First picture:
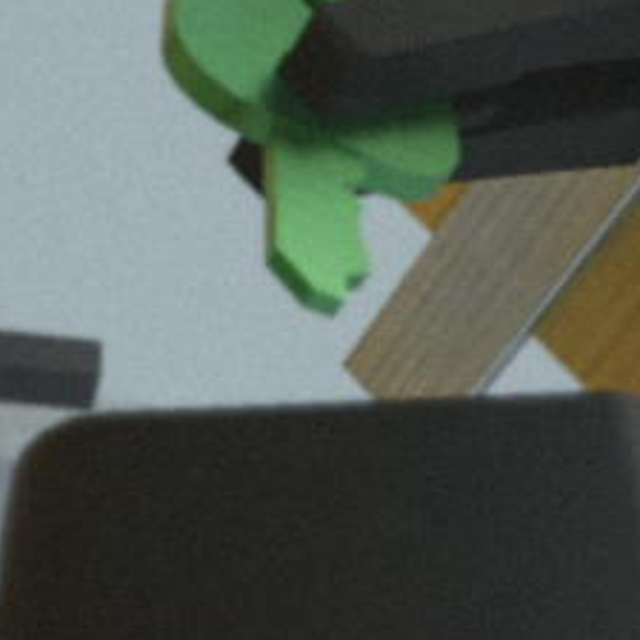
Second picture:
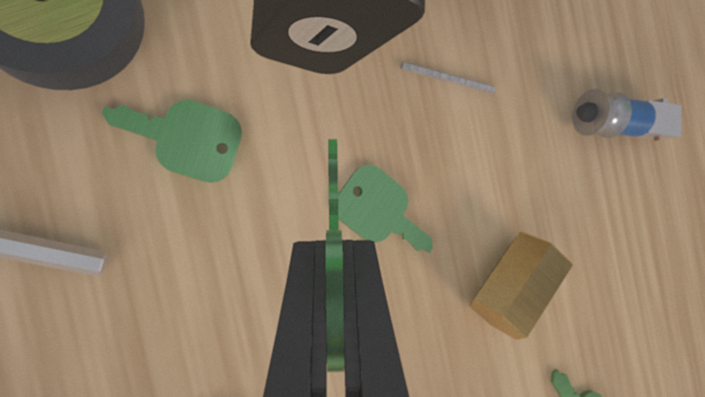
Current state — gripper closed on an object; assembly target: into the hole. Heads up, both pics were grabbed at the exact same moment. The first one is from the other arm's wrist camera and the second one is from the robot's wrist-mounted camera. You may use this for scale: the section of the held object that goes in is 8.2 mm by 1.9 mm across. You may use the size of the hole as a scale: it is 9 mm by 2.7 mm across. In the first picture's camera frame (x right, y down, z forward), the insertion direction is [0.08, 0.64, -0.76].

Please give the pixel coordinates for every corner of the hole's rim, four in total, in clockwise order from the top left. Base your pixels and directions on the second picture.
[307, 42], [327, 24], [338, 28], [318, 45]
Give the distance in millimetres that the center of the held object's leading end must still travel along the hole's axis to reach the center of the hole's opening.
22.1 mm
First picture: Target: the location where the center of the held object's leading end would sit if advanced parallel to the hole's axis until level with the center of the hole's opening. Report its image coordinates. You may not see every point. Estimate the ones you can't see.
[336, 520]
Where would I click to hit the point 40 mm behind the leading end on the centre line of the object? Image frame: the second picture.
[335, 339]
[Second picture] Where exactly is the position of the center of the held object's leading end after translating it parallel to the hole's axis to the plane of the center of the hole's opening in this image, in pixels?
[337, 40]
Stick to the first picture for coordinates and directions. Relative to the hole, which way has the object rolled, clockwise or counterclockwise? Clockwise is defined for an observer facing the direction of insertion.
Counterclockwise
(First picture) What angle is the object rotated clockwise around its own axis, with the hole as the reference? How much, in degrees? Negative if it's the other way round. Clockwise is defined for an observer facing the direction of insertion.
-30
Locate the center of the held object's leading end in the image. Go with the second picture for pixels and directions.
[332, 140]
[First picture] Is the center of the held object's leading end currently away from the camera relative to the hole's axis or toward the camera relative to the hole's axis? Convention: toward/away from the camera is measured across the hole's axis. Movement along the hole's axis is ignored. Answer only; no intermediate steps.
Toward
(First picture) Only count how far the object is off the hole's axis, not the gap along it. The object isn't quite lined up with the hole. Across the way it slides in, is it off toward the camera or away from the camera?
toward
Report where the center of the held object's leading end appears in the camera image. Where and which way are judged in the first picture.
[324, 304]
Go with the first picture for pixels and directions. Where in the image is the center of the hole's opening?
[334, 564]
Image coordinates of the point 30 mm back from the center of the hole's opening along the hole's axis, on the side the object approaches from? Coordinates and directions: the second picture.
[314, 175]
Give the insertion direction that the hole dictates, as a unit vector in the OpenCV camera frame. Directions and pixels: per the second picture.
[0.04, -0.99, 0.14]
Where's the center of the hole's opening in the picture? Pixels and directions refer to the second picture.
[322, 35]
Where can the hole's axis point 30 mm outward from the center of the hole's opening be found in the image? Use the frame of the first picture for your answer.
[319, 282]
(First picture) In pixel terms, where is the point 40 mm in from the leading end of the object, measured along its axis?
[310, 13]
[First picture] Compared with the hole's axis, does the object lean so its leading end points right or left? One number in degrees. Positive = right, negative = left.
0
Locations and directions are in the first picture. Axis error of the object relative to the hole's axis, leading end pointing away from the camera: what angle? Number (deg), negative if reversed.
4
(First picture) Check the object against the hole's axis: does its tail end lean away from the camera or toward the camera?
Toward
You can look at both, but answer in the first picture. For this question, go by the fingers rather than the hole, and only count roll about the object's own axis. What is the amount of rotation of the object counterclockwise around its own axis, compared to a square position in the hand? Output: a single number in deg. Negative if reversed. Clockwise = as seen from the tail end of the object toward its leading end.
0
